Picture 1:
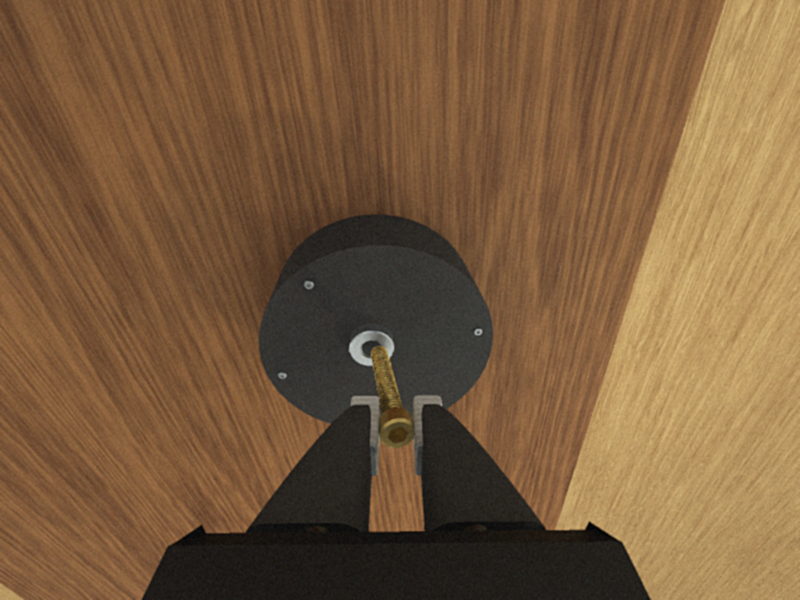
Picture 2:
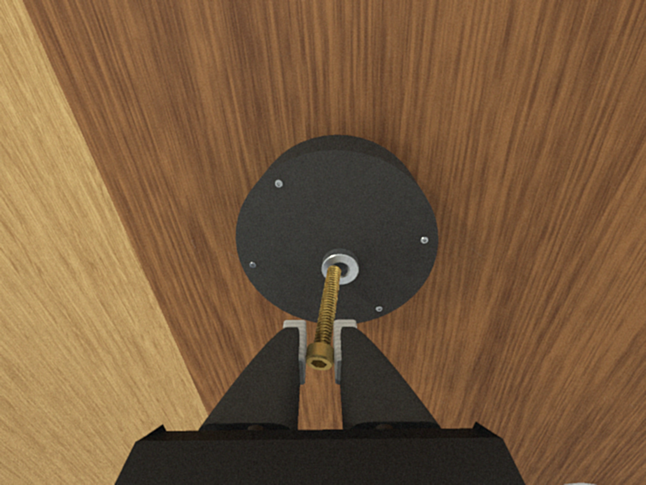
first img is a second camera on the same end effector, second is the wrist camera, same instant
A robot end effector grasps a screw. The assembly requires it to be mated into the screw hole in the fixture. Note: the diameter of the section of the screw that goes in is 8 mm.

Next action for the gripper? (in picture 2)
Tilt the screw's rear end 5 degrees right and 10 degrees to the near side, pivoting on its tip. Move the screw 3 mm right and 1 mm to the far side. Then slide it straight in.
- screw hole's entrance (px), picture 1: (371, 349)
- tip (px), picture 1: (378, 352)
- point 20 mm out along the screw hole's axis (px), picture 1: (372, 379)
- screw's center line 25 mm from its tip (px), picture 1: (385, 382)
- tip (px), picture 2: (334, 270)
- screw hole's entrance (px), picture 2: (340, 270)
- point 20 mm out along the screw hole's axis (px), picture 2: (339, 292)
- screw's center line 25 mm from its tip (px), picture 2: (328, 305)
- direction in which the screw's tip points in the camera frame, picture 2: [0.15, -0.64, 0.75]
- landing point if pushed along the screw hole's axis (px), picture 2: (334, 268)
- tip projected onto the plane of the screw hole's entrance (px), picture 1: (378, 350)
